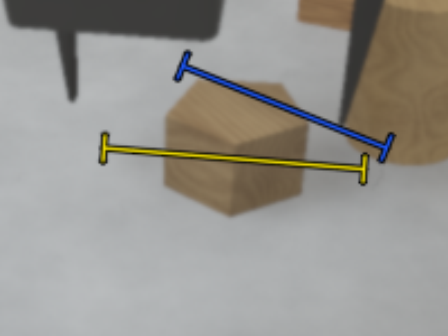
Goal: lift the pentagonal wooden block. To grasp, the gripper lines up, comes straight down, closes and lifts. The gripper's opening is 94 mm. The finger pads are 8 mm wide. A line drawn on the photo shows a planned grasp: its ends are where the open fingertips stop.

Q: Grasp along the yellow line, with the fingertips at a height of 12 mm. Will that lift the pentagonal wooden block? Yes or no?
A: Yes
